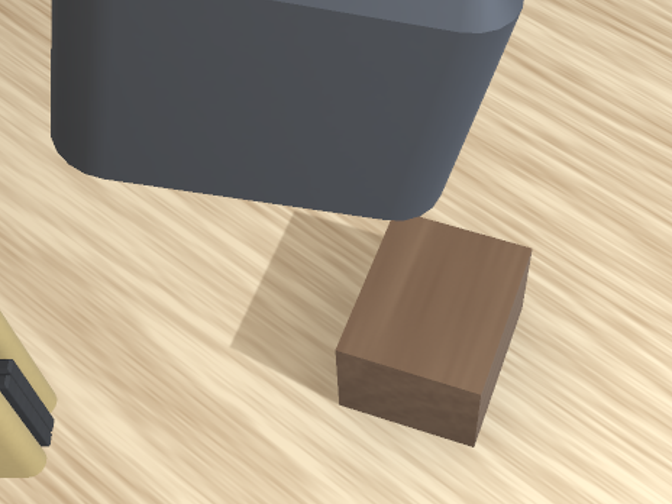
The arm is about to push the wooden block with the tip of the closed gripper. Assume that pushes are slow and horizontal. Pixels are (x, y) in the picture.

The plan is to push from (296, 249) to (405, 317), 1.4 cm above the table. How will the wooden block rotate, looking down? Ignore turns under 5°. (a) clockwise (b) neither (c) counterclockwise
b
